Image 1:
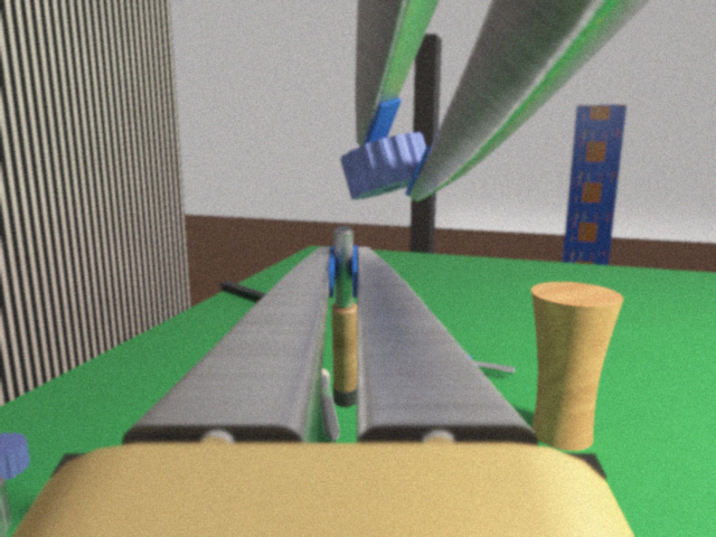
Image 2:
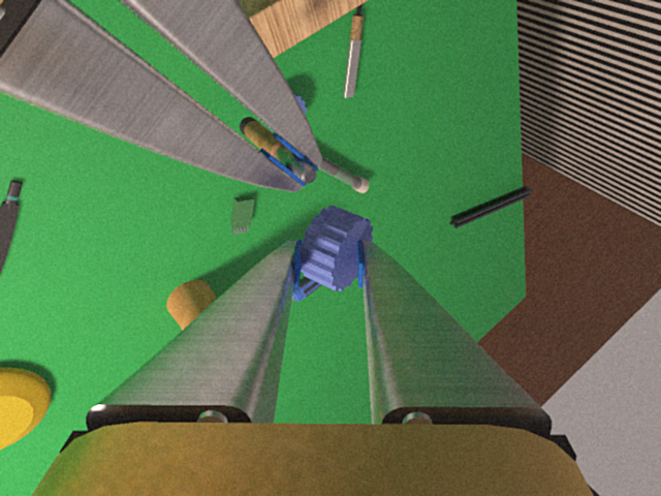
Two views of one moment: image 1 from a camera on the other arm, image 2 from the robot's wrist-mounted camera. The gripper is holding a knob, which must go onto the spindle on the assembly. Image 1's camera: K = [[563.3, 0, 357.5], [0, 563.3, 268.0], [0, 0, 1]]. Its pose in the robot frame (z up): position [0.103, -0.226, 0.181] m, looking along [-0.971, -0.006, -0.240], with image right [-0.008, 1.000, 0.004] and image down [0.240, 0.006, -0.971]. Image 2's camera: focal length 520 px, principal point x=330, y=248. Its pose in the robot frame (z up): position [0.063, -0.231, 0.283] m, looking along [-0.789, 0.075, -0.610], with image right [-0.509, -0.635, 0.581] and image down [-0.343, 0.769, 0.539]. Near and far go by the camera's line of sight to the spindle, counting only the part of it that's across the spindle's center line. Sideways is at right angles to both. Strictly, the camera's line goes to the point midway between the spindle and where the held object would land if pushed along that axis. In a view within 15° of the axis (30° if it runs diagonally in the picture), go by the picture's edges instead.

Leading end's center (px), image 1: x=392, y=188
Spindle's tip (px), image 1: x=343, y=228
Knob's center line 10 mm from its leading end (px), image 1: x=384, y=159
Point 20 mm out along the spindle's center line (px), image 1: x=342, y=167
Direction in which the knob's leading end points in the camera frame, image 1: [0.27, 0.96, 0.02]
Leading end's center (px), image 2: x=320, y=241
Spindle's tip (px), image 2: x=310, y=176
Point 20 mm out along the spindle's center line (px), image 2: x=335, y=196
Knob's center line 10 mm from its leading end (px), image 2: x=343, y=251
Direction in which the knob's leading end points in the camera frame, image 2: [-0.83, -0.36, 0.43]
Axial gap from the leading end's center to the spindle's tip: 7.7 mm
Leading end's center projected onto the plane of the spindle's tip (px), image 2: x=312, y=232
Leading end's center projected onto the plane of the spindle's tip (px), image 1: x=391, y=209

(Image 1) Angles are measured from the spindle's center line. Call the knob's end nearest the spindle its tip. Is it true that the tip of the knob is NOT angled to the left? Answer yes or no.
yes

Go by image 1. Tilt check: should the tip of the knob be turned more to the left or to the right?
left

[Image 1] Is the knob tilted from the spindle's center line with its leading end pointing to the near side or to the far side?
Near side

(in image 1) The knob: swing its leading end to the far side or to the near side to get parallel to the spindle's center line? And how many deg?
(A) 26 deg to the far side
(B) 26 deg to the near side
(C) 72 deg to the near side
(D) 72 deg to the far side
A

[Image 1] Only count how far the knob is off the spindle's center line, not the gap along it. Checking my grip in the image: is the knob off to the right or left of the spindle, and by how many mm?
Right, 15.8 mm

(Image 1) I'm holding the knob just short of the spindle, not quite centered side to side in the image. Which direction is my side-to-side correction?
Leftward.

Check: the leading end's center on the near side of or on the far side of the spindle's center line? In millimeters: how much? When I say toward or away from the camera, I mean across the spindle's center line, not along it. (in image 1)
16.9 mm to the far side

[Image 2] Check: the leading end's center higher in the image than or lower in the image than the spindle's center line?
Lower

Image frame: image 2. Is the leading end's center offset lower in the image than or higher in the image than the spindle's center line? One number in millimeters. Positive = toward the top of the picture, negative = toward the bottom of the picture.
-14.9
